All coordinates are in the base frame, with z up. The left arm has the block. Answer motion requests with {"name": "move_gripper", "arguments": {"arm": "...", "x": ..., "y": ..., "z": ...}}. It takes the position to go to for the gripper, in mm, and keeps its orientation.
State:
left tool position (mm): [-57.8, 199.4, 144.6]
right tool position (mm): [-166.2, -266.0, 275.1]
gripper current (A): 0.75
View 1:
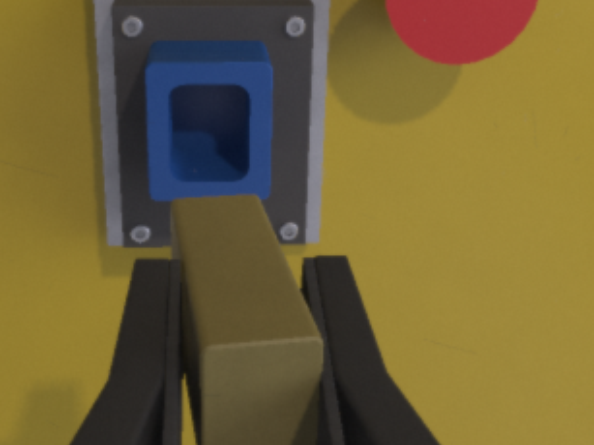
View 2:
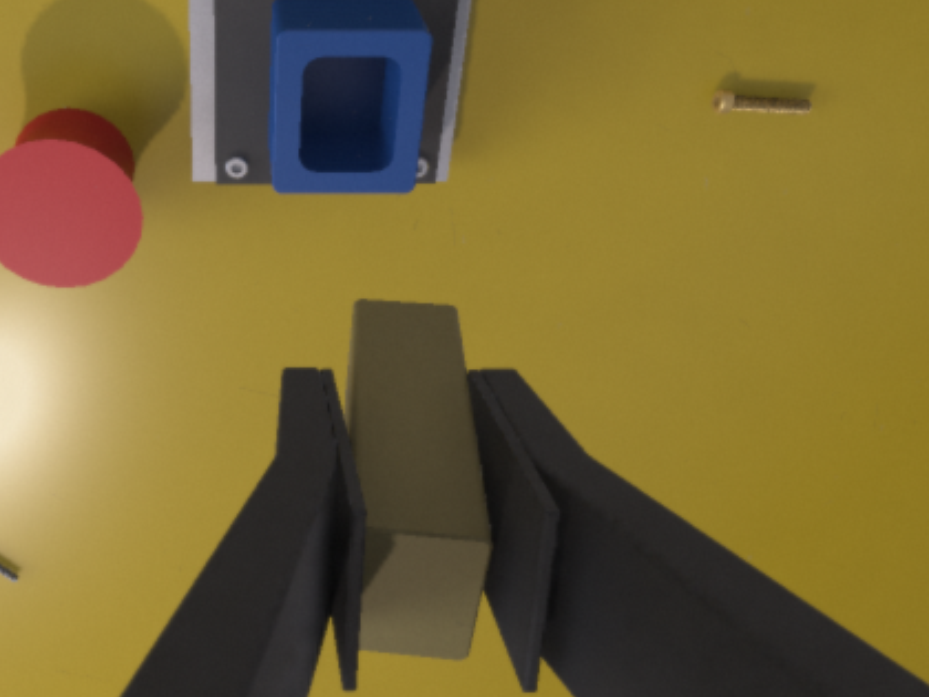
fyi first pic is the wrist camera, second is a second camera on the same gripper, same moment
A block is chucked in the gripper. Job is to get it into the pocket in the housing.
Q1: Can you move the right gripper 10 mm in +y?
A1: {"name": "move_gripper", "arguments": {"arm": "right", "x": -166.2, "y": -256.0, "z": 275.1}}
